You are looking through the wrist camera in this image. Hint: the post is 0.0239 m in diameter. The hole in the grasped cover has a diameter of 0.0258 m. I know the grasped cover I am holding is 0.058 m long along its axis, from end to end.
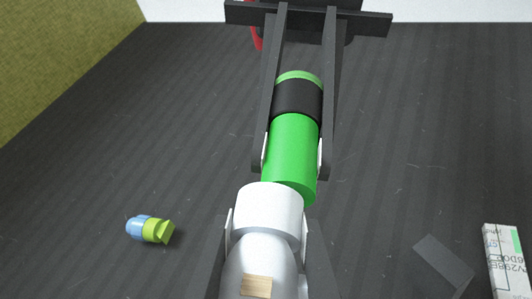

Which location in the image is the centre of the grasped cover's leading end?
(270, 199)

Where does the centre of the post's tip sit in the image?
(287, 196)

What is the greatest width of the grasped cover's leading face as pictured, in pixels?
66

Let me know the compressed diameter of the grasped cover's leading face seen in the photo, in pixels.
32

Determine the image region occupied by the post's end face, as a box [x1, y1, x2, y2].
[259, 180, 315, 209]

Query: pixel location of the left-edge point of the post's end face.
(259, 192)

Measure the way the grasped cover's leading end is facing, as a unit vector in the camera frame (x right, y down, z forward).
[0.13, -0.78, 0.61]

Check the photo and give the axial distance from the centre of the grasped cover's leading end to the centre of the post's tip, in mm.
1.4

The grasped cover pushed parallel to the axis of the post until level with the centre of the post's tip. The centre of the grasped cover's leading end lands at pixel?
(271, 196)

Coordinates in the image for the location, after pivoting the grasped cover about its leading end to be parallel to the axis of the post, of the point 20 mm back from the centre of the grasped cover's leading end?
(264, 244)

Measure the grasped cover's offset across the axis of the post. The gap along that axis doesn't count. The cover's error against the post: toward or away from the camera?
Away

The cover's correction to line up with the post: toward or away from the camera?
Toward

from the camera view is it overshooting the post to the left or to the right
to the left

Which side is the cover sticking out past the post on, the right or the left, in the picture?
left
